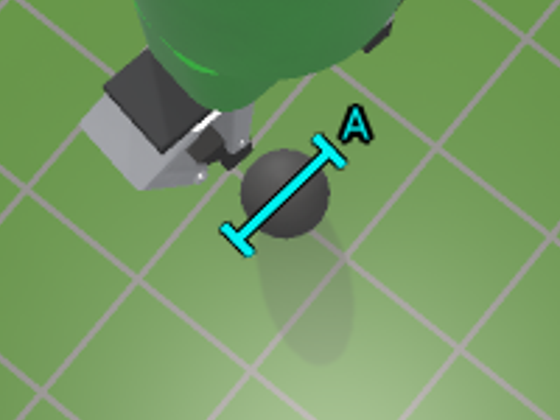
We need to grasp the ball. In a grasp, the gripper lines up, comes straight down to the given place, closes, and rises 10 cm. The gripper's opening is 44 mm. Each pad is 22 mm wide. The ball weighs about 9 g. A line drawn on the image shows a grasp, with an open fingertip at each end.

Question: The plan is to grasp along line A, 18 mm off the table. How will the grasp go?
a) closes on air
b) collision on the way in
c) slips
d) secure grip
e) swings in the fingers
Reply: d
